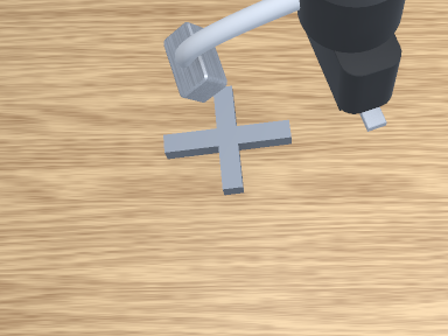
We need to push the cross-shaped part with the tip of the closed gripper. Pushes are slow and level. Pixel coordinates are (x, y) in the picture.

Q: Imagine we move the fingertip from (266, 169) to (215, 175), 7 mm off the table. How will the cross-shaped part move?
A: It slides, and turns clockwise by about 25° (seen from above).

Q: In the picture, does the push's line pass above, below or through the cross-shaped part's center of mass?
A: Below it

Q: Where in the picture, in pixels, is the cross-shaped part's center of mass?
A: (228, 139)

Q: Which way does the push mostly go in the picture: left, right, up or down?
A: left
